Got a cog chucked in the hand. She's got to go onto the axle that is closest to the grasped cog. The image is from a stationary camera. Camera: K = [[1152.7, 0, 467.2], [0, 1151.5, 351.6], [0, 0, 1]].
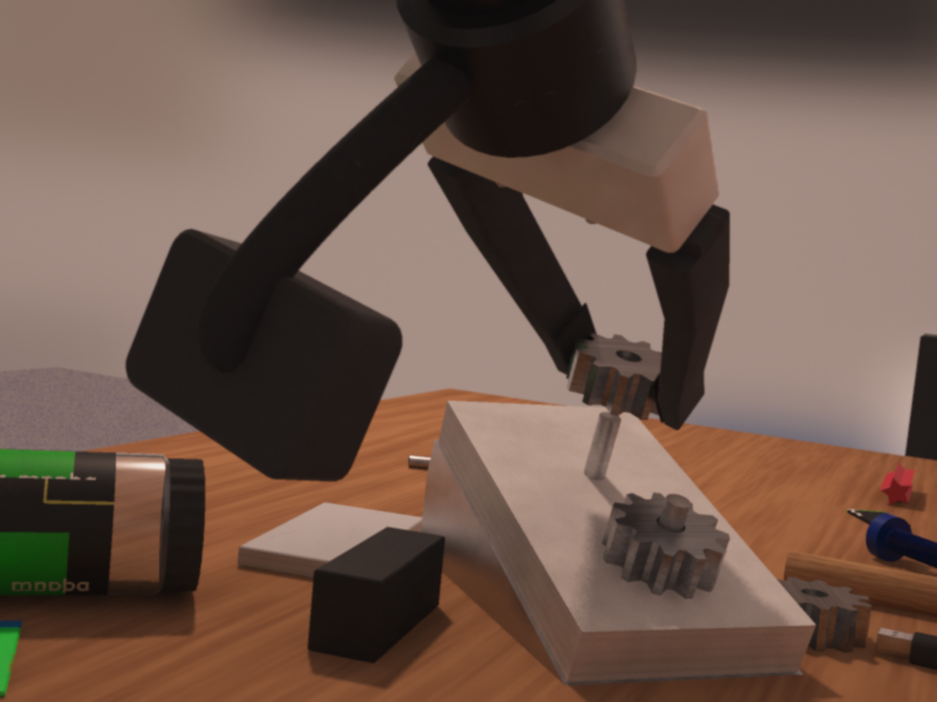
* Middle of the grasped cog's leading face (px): (618, 393)
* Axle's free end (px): (610, 417)
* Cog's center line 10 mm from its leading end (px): (624, 370)
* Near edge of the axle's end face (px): (609, 421)
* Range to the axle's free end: 45.2 cm
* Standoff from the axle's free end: 11 mm
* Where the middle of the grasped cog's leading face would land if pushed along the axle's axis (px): (611, 418)
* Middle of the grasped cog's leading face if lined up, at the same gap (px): (617, 392)

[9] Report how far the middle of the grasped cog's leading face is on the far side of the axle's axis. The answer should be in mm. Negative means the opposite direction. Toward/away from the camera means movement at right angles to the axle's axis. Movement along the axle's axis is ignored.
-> -1
